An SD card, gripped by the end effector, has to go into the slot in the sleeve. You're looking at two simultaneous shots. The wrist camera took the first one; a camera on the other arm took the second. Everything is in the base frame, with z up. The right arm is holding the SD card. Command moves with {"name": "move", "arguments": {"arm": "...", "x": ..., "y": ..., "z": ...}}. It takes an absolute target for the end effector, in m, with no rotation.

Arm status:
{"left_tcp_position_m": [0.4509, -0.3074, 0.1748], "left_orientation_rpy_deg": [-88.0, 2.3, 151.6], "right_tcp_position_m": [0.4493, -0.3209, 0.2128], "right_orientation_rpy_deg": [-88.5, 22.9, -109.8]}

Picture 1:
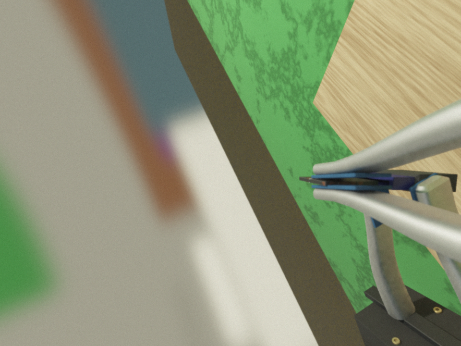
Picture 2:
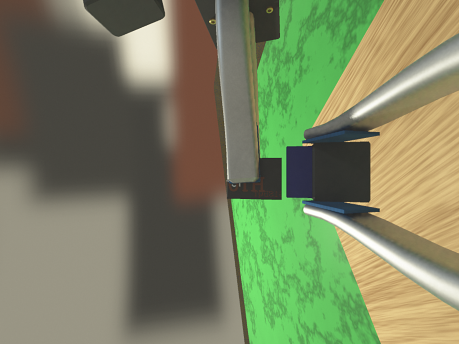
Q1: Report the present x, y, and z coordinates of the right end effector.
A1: [0.4493, -0.3209, 0.2128]
